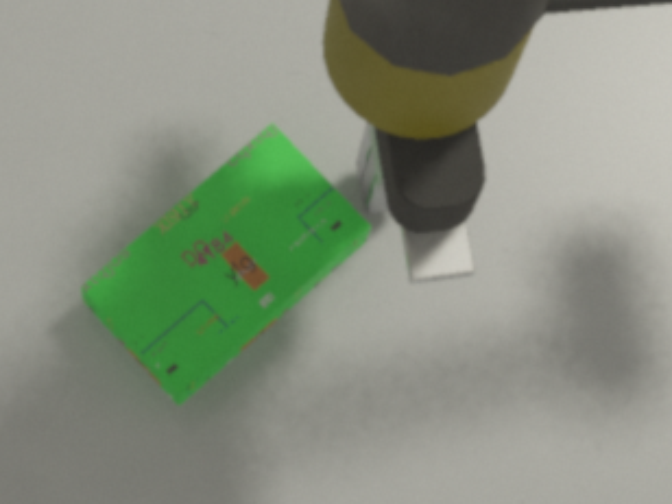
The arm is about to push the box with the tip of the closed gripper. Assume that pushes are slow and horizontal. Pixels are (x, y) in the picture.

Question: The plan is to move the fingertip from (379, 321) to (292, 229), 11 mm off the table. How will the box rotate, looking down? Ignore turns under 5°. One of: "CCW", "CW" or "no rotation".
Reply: CCW
